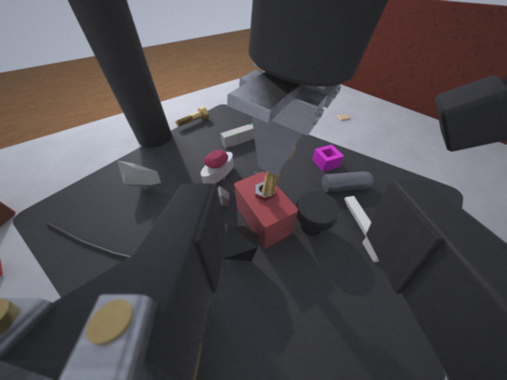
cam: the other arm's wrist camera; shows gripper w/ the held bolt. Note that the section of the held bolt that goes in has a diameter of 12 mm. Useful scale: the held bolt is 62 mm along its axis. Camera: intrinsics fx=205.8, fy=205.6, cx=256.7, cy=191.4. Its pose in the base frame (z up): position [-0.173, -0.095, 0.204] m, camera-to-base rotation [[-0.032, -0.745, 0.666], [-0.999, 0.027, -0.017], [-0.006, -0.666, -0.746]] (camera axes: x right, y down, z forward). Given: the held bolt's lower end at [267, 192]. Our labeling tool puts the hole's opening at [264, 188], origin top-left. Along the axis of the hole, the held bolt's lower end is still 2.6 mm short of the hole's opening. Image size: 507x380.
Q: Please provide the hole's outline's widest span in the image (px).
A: 12
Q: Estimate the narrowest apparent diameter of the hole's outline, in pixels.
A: 9
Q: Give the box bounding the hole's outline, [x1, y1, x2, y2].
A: [258, 184, 270, 193]
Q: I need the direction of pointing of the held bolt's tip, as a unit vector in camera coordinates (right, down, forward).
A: [-0.14, 0.64, 0.75]
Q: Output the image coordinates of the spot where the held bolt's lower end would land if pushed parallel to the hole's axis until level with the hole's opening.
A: [267, 194]
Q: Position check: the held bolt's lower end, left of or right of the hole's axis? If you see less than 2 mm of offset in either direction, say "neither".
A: right
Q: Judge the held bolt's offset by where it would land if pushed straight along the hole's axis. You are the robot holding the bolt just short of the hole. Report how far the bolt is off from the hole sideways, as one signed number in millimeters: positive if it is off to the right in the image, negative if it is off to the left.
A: +3 mm
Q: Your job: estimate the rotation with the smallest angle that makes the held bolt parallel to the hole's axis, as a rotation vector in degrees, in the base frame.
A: [-8, 1, 0]
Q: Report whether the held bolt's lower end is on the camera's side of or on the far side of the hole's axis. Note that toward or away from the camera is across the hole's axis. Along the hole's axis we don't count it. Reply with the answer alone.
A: camera's side
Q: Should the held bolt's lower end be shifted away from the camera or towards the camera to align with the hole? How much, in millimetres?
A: 7 mm away
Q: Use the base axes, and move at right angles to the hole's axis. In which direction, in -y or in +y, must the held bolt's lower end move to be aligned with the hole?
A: +y
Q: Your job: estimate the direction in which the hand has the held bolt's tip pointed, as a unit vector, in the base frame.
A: [0.03, 0.15, -0.99]
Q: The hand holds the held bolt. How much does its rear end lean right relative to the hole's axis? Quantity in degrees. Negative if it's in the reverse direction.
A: 8
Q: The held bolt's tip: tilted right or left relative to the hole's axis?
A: left
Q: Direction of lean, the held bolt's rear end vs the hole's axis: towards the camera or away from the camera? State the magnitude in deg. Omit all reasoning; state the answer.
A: 1° towards
